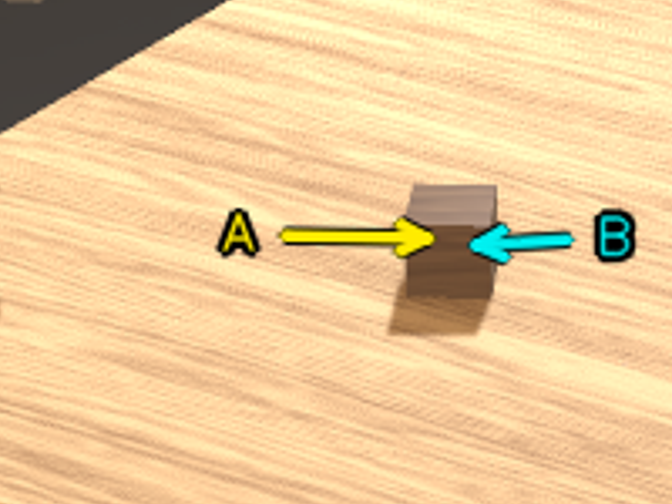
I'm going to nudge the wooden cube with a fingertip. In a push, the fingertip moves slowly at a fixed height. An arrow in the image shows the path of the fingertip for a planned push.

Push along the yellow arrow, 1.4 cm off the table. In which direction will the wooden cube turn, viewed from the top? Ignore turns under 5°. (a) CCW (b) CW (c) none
c
